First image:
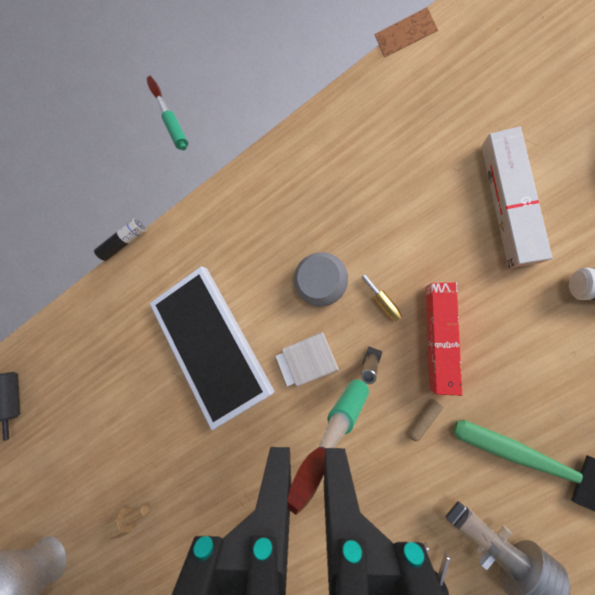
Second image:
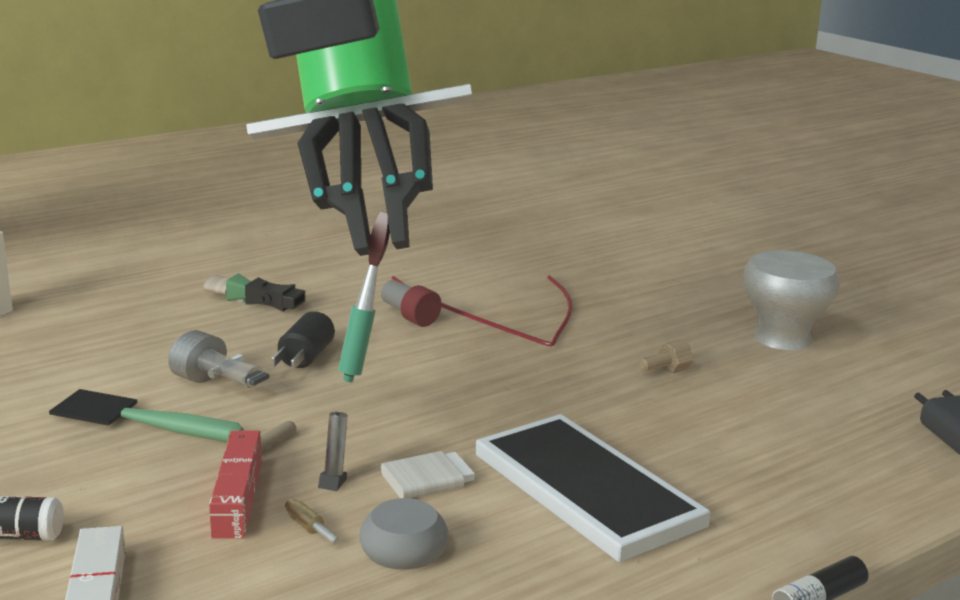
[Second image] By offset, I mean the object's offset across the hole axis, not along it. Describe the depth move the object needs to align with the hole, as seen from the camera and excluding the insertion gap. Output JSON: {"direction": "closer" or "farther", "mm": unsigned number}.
{"direction": "farther", "mm": 2.2}
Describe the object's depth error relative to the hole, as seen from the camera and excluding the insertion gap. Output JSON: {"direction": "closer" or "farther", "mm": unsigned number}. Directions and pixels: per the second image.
{"direction": "closer", "mm": 2.2}
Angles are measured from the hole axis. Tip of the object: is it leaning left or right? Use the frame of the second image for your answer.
Left.
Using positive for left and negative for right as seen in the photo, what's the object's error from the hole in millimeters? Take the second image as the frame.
-3.4 mm
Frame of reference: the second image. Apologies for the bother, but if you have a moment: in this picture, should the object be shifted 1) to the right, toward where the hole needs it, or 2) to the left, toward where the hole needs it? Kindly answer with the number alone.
2
